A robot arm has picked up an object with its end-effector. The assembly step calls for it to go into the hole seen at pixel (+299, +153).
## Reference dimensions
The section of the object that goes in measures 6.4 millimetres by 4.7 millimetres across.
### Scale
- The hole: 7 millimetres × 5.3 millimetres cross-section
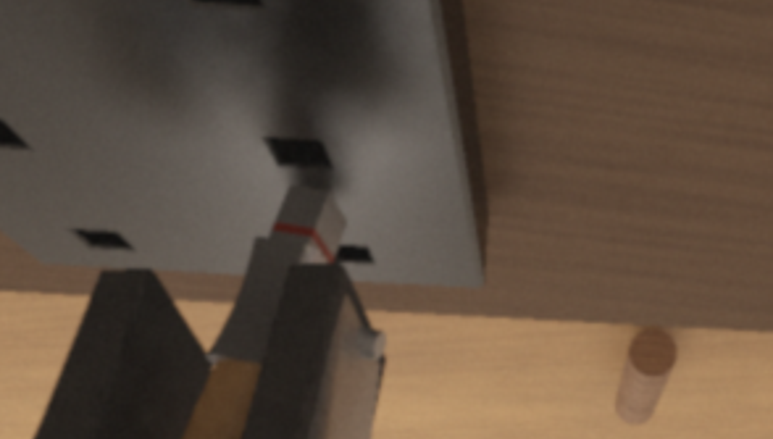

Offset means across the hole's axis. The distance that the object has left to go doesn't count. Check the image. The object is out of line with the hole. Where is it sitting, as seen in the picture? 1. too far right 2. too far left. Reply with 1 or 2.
1
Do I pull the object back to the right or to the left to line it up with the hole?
left
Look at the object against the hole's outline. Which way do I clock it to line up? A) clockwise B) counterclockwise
A
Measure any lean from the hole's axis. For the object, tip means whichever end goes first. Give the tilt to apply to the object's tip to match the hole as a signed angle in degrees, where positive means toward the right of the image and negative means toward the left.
-13.8°
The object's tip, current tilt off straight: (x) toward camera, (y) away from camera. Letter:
y
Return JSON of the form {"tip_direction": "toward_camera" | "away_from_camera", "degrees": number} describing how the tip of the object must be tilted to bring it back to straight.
{"tip_direction": "toward_camera", "degrees": 5.7}
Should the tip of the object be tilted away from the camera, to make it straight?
No
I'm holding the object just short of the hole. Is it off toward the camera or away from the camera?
It's off away from the camera.
